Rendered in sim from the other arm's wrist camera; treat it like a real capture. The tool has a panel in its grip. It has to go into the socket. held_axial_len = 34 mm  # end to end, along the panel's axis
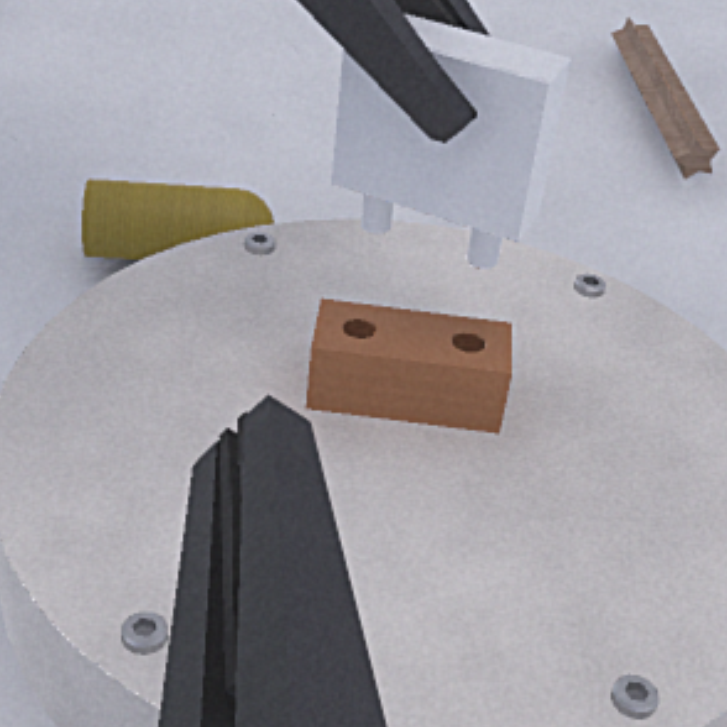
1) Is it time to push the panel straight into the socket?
No. Twist the panel 20.1° anticlockwise, as seen from its tail end. Then guide it straight in.

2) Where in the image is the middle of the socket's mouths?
(413, 334)

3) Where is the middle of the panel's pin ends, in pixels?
(427, 245)

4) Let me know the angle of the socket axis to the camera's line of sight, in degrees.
54.8

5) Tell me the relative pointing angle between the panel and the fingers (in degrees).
50.7

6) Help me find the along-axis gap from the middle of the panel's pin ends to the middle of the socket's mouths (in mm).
17.3

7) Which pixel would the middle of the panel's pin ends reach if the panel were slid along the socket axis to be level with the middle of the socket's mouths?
(414, 334)

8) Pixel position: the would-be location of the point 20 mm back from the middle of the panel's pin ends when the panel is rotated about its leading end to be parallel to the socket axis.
(444, 130)
